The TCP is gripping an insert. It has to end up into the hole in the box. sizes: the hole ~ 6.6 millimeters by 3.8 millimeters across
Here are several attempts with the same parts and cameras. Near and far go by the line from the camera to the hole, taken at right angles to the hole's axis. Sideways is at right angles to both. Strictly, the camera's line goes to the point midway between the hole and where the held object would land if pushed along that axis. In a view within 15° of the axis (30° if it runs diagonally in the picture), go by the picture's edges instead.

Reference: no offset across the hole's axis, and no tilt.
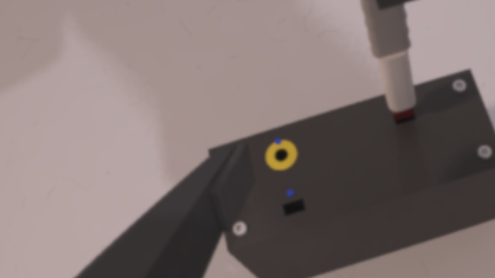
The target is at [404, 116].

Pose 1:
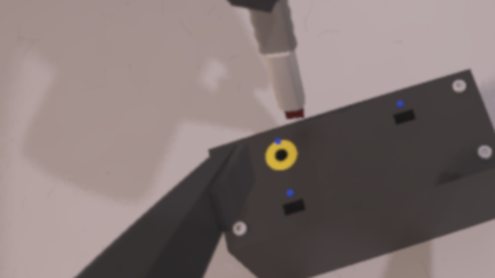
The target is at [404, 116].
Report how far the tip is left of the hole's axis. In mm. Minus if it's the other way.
31.9
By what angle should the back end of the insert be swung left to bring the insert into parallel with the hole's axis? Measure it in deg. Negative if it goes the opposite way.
6
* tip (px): [295, 114]

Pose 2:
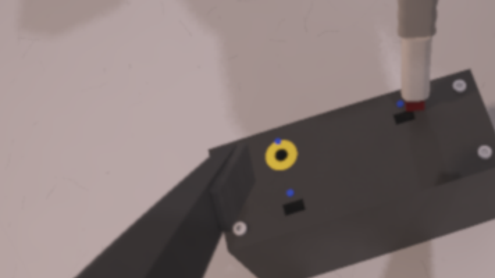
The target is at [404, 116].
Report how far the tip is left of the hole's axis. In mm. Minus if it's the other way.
-3.6
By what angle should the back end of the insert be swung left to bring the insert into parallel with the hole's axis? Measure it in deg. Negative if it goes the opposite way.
6
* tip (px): [414, 106]

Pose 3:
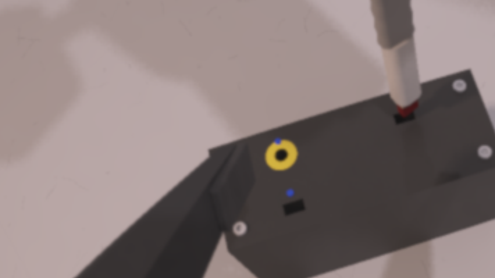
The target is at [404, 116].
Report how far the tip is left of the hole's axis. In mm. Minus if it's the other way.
-1.6
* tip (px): [408, 109]

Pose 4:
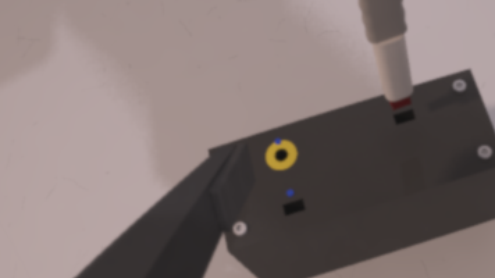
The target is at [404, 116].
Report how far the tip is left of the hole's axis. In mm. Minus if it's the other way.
0.4
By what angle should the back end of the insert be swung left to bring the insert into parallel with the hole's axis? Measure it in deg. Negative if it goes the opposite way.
0
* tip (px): [400, 103]

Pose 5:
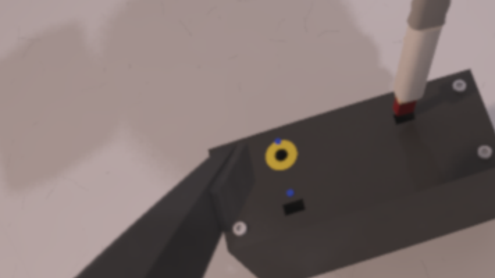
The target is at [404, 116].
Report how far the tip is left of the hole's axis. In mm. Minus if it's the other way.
0.0
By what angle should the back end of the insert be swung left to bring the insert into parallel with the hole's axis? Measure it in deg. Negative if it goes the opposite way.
16
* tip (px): [403, 110]

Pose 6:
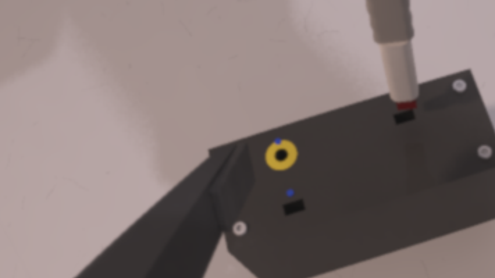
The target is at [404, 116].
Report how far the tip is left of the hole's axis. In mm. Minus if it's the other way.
-1.4
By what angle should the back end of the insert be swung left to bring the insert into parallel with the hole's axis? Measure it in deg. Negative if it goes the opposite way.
0
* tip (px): [407, 105]

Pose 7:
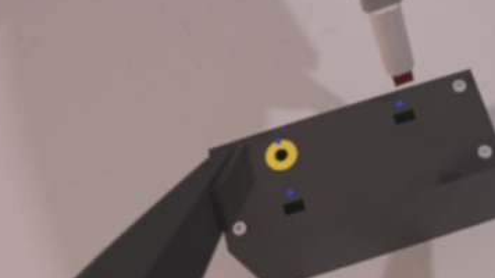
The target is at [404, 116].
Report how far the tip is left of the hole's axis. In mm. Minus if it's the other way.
-1.7
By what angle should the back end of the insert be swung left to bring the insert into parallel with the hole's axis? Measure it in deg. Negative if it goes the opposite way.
-3
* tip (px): [403, 80]
